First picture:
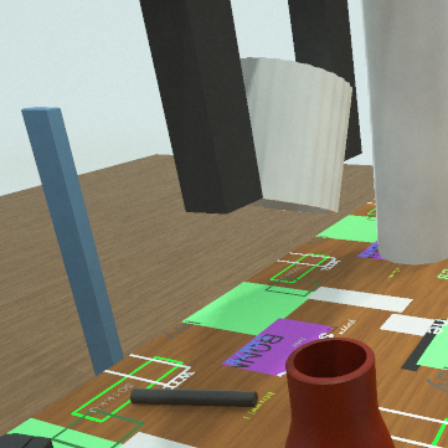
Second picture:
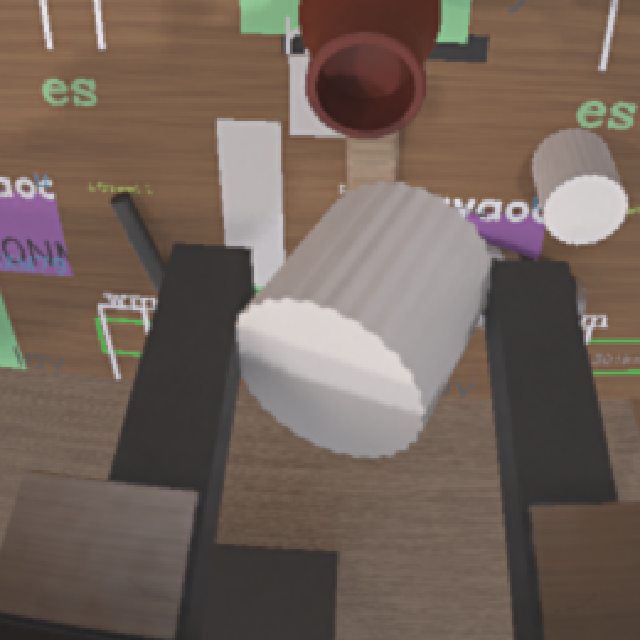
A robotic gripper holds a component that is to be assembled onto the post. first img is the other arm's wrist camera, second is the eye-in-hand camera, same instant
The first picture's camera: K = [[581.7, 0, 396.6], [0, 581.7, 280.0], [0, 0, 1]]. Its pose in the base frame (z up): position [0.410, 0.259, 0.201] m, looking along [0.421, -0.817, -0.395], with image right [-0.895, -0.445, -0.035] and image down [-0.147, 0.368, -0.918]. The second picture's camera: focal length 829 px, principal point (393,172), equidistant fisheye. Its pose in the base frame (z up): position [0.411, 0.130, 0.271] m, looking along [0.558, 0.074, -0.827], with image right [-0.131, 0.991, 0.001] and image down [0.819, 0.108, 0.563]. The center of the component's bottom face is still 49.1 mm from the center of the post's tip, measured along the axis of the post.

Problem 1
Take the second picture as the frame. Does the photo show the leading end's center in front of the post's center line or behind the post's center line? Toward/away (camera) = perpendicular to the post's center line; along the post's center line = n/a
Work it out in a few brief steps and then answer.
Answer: The second picture: leading end at (407,260), post at (365,88)
The first picture: leading end at (275,205), post at (330,358)
Let g be the gap along the axis, d the offset away from the second picture's camera, and s the offset to the right in the second picture
s ≈ 8.6 mm
In the second picture it looks 29.2 mm out along the axis: 0.48 g + 0.88 d - 0.04 s = 29.2
In the first picture it looks 40.2 mm out along the axis: 0.86 g + 0.24 d - 0.44 s = 40.2
Solving: g = 49.3 mm, d = 6.7 mm
Answer: Behind

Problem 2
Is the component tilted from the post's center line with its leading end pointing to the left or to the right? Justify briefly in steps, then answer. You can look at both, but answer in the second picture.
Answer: Leading end at (407,260)
30 mm back along its center line: (329,375)
If it were straight, that would be at (409,391)
The difference has a component of 80.3 px to the left
At about 6.78 px/mm, that's 80.3 / 6.78 = 11.8 mm
Its tail end leans asin(11.8 / 30) = 23° that way, so its leading end points to the right
Answer: Right

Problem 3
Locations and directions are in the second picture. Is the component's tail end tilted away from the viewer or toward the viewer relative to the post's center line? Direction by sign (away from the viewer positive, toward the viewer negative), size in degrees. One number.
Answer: -1

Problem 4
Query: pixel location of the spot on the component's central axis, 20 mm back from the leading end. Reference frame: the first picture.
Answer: (284,127)

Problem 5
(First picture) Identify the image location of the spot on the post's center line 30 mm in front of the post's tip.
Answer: (321,264)

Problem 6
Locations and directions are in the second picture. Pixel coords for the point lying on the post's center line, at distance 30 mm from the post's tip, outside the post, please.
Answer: (360,165)

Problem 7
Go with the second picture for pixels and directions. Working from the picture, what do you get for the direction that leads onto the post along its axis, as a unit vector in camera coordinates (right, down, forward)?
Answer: [0.00, -0.56, 0.83]

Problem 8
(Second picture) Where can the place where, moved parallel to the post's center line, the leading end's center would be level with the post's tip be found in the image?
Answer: (404,116)

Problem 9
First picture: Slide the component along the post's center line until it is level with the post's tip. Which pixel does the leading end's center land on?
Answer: (295,369)

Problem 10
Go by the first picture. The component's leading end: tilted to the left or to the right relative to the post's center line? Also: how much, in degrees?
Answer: 13° left

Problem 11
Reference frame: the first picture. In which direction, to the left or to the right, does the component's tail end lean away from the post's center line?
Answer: Right

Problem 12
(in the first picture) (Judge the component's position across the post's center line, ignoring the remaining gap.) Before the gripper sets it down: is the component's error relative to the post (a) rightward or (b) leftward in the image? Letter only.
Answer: b

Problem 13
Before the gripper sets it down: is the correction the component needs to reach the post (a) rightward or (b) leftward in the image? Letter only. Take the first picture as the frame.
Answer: a
